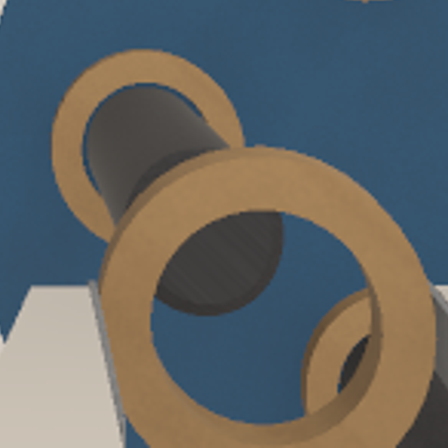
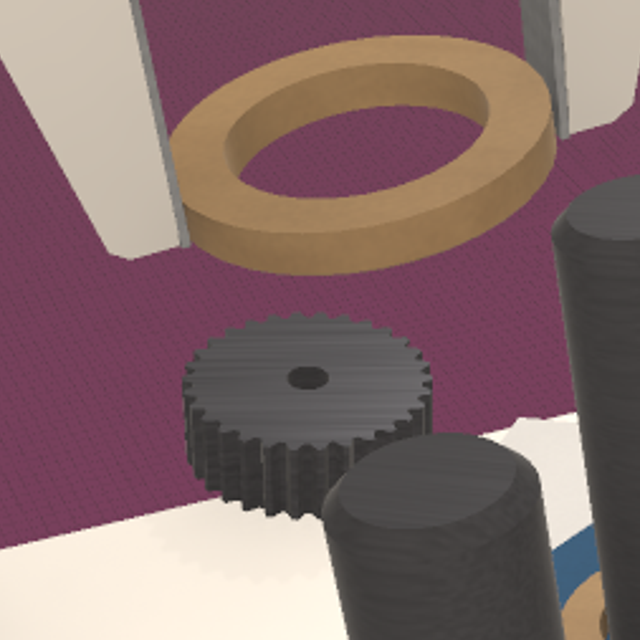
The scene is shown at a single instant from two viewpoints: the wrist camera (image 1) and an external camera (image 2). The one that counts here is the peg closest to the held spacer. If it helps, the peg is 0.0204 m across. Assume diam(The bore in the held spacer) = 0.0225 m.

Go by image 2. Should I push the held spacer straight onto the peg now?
Not yet. Swing the held spacer's back end 5.4° away from the camera, pivoting on its leading end. Then guide it straight on.
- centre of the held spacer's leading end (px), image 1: [258, 309]
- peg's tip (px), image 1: [206, 235]
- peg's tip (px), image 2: [427, 479]
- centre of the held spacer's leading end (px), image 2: [365, 171]
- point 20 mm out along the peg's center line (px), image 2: [390, 284]
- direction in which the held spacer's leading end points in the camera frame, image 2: [0.14, 0.77, 0.62]
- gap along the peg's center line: 30.7 mm
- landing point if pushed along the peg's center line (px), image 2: [423, 478]
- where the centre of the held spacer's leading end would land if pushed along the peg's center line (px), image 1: [204, 232]
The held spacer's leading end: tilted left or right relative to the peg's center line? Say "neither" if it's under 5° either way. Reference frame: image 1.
neither
